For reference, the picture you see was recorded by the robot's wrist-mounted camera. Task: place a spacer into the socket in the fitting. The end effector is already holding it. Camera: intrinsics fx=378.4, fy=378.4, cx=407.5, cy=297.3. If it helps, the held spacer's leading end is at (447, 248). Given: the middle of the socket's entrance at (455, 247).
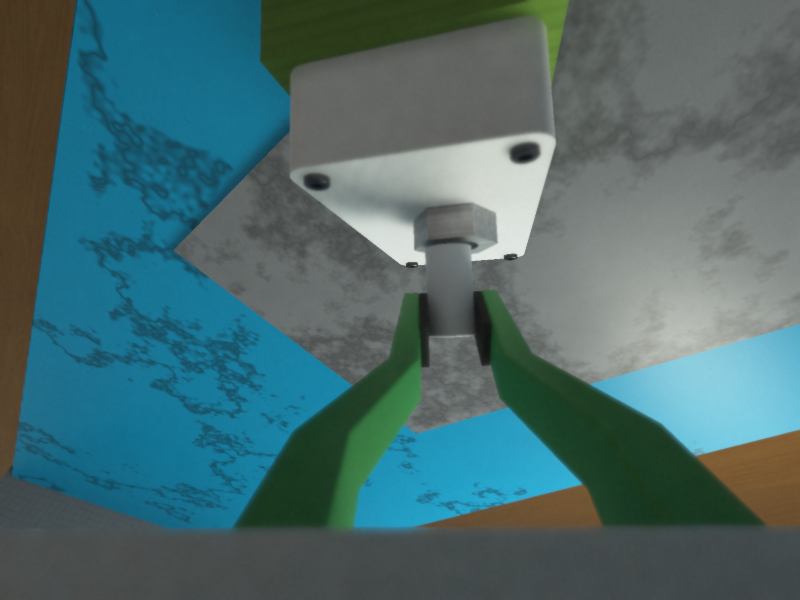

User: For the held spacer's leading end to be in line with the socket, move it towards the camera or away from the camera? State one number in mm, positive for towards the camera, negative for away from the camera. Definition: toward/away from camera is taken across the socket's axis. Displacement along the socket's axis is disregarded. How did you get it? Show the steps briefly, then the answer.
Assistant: Tip at (447, 248), socket at (455, 247)
Gap along the axis ≈ 1.4 mm
Pushed straight in, it lands at (447, 243)
Its miss has a component of 4.6 px towards the camera
Scale that way ≈ 0.9 px/mm
Offset = 4.6 / 0.9 = 5.1 mm
Answer: -5.1
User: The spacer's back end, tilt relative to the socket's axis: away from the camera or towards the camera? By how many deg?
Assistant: Away, 4°
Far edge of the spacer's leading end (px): (448, 251)
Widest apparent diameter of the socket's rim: 47 px
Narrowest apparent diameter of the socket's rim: 11 px
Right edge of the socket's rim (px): (478, 245)
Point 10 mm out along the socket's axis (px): (456, 281)
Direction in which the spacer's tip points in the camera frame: [-0.04, -1.00, 0.06]
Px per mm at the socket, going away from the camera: 0.9
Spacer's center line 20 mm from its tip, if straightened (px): (450, 321)
